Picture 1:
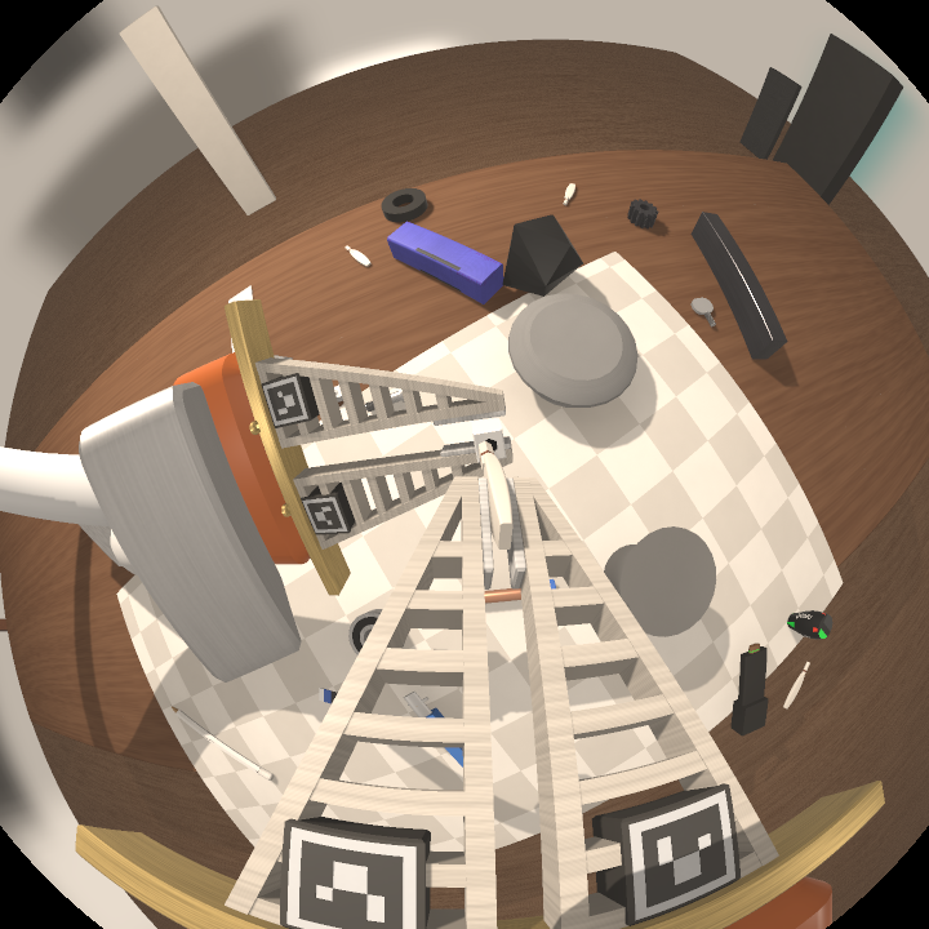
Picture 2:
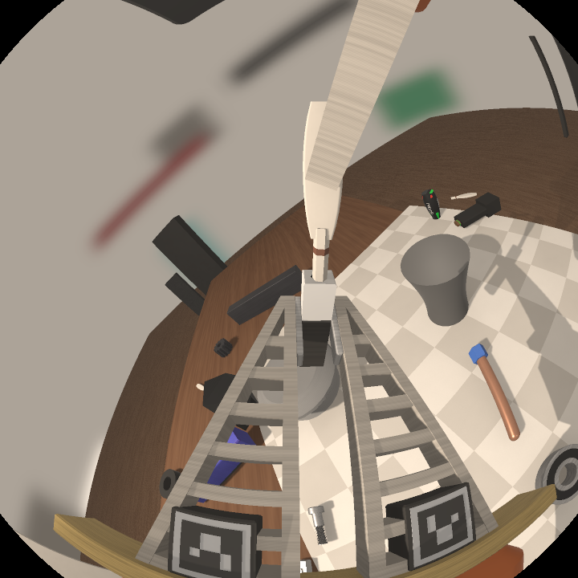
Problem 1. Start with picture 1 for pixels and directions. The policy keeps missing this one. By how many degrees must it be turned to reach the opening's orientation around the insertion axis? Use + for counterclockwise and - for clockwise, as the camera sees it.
12°

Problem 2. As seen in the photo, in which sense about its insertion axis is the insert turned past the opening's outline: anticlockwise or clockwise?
clockwise

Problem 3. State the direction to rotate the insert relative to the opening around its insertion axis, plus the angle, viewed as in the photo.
counterclockwise, 12°

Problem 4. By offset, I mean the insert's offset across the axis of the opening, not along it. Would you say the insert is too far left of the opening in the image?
Yes

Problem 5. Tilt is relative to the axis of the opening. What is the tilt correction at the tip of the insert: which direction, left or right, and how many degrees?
Right, 2°
